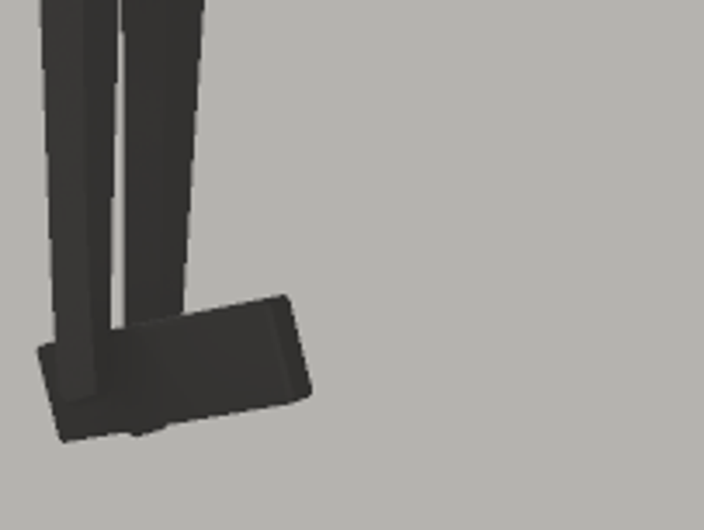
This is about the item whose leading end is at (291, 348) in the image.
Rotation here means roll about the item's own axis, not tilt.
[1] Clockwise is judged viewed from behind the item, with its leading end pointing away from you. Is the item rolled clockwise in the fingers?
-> yes
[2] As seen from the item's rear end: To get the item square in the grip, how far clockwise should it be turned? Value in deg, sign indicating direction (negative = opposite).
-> -31
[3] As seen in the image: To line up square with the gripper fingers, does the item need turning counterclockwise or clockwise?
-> clockwise
